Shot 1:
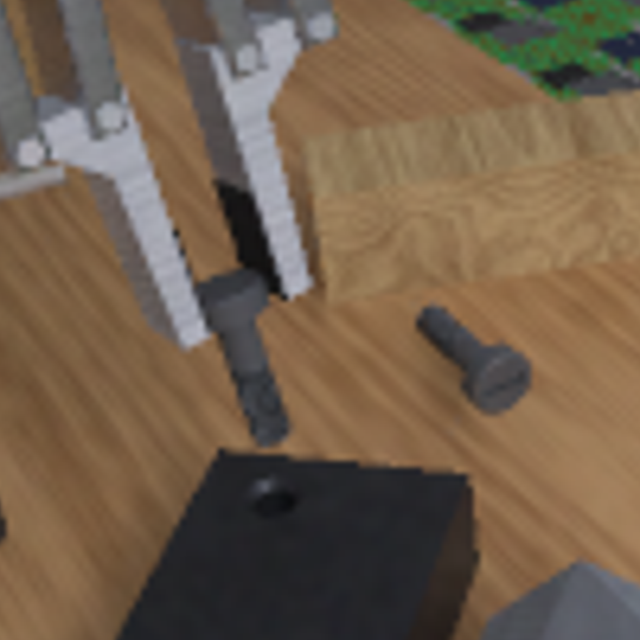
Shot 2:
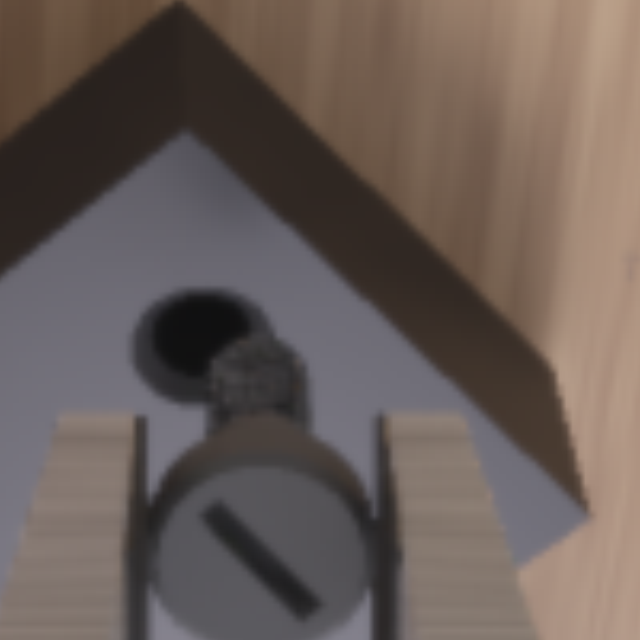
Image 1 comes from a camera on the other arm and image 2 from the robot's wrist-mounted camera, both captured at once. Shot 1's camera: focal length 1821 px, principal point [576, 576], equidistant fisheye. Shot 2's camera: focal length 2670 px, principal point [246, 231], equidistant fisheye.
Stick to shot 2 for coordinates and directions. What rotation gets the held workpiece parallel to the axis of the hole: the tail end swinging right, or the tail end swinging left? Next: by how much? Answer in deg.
right, 2 degrees

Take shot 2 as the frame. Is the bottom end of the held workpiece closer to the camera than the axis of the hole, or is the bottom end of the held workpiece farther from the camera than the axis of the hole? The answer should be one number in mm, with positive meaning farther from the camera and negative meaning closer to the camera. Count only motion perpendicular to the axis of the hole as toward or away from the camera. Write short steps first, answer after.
Shot 2: tip at [259, 381], hole at [203, 347]
Shot 1: tip at [273, 437], hole at [272, 496]
Let g be the gap along the axis, d the offset away from shot 2's camera, and s the offset to the right in shot 2
s ≈ 4.2 mm
In shot 2 it looks 2.8 mm out along the axis: 0.56 g + 0.83 d - 0.01 s = 2.8
In shot 1 it looks 11.1 mm out along the axis: 0.78 g - 0.57 d + 0.28 s = 11.1
Solving: g = 10.2 mm, d = -3.5 mm
So: -3.5

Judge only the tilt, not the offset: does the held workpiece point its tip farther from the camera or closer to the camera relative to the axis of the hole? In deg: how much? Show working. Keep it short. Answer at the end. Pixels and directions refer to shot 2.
If it were straight, the held workpiece would be seen about 35° from end-on
It's seen about 22° from end-on
Its tail end leans 35 - 22 = 13° closer to the camera, so its tip points farther from the camera
So: farther, 13 degrees
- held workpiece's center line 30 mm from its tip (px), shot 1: [226, 297]
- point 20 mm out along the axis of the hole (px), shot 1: [257, 414]
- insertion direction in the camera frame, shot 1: [0.04, 0.73, 0.68]
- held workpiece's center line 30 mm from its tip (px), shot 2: [261, 546]
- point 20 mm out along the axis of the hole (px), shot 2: [212, 497]
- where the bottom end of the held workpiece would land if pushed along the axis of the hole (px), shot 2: [252, 308]
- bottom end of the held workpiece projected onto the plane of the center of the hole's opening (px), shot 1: [281, 478]
